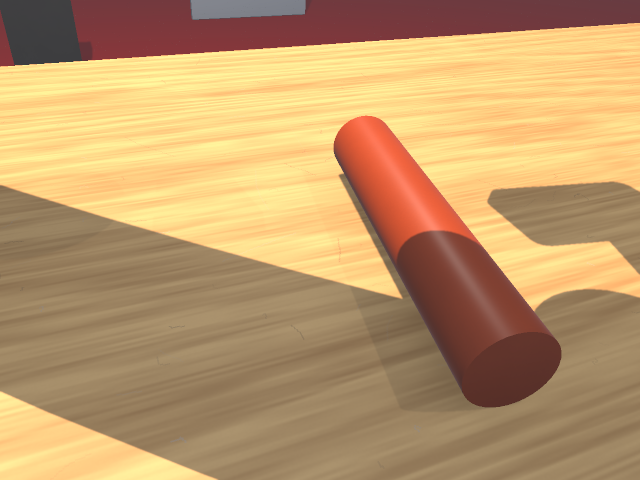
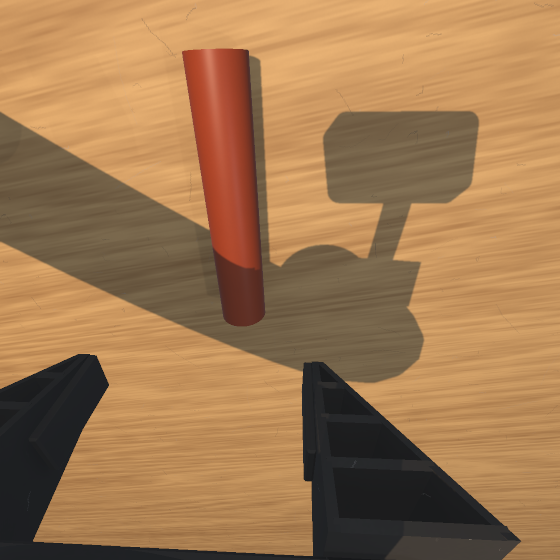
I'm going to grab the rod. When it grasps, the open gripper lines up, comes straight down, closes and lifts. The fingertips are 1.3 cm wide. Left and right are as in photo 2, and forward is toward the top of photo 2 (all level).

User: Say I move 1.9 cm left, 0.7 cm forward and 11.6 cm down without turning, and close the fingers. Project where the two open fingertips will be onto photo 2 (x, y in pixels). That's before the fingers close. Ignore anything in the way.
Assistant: (167, 210) and (267, 212)

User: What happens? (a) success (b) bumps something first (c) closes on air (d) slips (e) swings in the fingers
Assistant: a
